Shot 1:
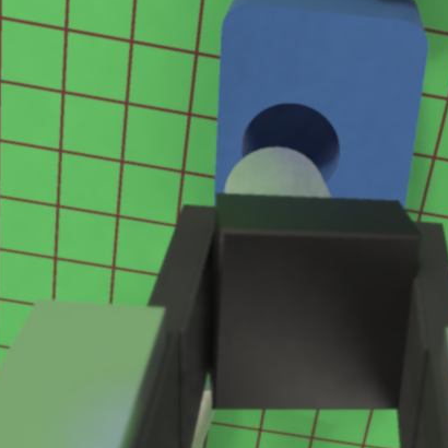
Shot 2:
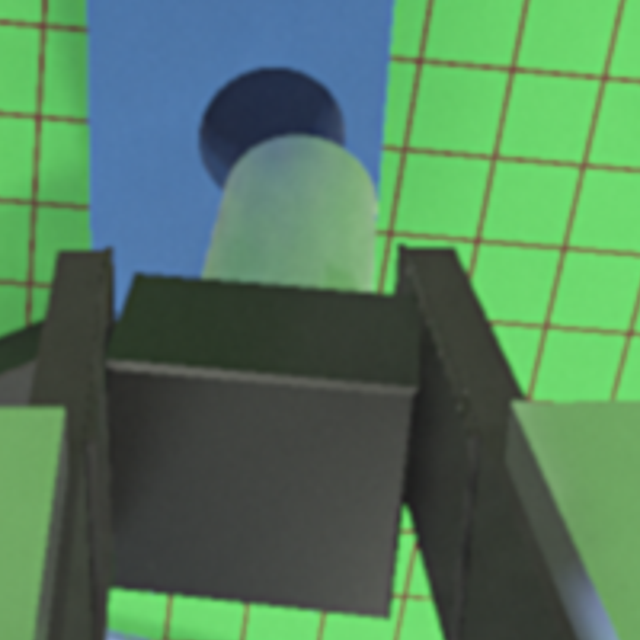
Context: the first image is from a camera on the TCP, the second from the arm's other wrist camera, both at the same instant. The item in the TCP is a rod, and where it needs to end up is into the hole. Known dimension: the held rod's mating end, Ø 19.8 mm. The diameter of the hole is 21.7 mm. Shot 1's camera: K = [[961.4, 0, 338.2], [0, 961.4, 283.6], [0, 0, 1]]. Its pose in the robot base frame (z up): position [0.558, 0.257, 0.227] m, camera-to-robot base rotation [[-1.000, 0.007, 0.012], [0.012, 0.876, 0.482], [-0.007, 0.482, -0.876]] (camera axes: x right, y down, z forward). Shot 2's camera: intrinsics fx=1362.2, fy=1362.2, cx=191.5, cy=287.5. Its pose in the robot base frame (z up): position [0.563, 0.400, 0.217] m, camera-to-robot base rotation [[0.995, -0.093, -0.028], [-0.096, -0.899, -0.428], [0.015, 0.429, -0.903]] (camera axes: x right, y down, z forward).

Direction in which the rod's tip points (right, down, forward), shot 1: [-0.16, -0.39, 0.91]
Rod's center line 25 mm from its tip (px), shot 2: (283, 308)
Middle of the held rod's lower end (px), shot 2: (299, 206)
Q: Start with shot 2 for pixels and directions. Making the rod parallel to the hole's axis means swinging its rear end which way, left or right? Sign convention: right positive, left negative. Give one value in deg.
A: 10
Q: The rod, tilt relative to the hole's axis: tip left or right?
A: Right
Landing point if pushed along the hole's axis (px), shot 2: (284, 139)
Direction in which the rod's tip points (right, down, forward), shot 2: [0.14, -0.52, 0.84]
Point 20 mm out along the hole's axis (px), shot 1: (285, 186)
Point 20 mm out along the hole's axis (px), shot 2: (282, 188)
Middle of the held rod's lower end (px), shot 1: (274, 196)
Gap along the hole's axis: 2.6 cm
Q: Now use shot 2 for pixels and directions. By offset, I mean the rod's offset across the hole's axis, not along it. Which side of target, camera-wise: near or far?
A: Far.
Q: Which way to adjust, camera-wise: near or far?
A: Near.
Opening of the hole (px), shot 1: (290, 150)
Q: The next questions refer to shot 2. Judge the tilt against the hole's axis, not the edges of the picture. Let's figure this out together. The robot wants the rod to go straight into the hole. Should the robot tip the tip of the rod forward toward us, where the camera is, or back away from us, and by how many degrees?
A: Back away from us, 4 degrees.
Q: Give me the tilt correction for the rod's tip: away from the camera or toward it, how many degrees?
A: Away from the camera, 4°
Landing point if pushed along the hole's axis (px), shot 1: (282, 149)
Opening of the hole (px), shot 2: (272, 138)
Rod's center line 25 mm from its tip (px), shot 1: (289, 241)
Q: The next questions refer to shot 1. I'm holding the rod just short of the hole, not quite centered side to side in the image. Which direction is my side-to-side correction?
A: Rightward.
